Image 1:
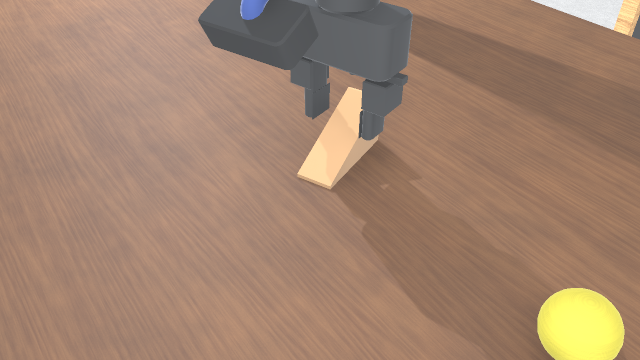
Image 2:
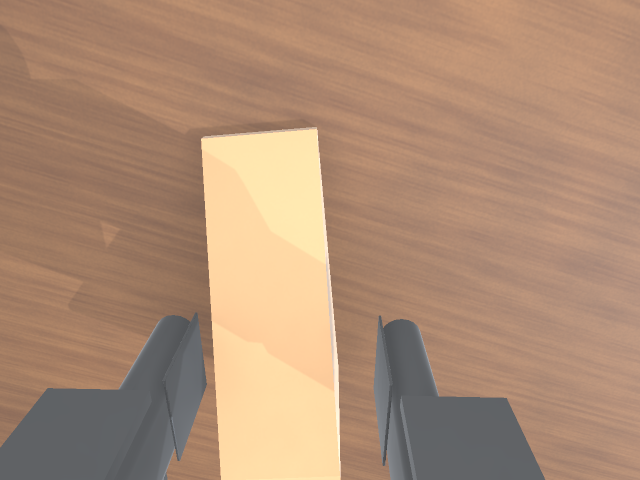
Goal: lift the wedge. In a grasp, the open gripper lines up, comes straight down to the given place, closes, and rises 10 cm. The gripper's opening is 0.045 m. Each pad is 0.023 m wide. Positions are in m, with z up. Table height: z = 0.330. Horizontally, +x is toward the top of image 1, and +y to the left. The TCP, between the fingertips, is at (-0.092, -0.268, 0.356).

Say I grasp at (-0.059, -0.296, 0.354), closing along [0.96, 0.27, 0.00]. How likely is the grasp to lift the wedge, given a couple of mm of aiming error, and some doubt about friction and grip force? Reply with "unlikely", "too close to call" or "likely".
unlikely
